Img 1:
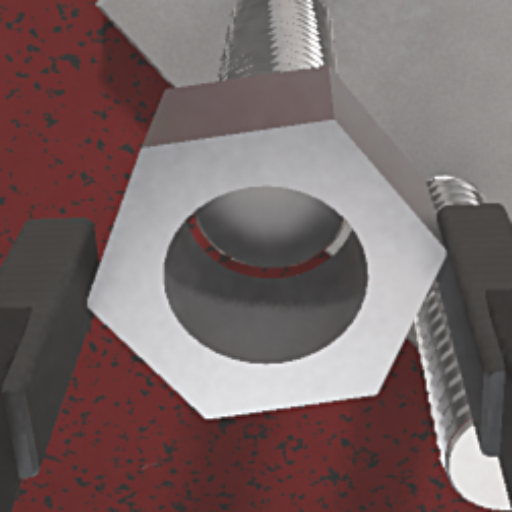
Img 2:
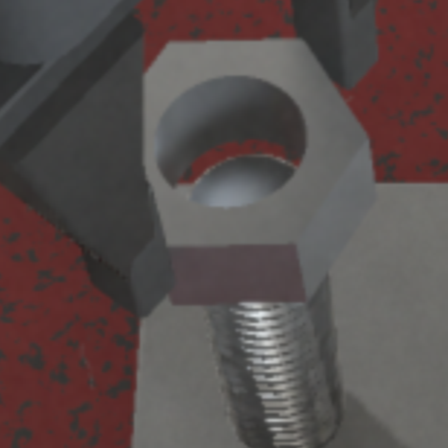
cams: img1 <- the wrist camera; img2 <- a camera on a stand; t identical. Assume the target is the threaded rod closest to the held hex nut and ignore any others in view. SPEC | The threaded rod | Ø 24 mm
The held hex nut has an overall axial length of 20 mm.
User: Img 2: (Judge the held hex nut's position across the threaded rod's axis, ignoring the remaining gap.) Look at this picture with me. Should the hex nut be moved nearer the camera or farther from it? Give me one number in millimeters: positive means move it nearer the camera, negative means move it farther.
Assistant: +0.8 mm

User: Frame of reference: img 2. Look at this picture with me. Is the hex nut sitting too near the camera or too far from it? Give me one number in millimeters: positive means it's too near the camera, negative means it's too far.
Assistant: -0.8 mm

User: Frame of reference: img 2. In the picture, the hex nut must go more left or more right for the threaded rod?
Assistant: More right

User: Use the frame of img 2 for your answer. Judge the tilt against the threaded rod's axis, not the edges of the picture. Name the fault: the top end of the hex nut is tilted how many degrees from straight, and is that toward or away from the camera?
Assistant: 1.7 degrees away from the camera

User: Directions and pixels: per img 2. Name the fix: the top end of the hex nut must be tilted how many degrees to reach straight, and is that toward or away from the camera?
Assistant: 1.7 degrees toward the camera
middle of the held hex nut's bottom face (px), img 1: (270, 202)
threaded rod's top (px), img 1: (271, 203)
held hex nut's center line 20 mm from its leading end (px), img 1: (266, 277)
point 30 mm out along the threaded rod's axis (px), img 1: (264, 331)
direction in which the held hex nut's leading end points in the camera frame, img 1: [-0.04, -0.35, 0.93]
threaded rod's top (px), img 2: (251, 211)
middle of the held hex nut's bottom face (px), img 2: (245, 203)
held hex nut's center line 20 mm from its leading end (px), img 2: (230, 141)
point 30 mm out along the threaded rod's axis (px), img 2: (235, 121)
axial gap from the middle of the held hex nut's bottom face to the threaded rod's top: 0.0018 m
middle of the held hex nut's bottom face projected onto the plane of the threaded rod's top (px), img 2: (246, 208)
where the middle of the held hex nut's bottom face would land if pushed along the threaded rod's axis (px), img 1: (271, 196)

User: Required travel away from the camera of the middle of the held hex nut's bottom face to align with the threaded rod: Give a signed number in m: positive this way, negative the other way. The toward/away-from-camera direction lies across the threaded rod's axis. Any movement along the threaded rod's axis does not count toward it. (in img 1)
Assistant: +0.0011

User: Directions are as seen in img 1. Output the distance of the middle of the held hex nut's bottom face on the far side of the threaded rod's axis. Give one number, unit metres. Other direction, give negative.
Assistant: -0.0011
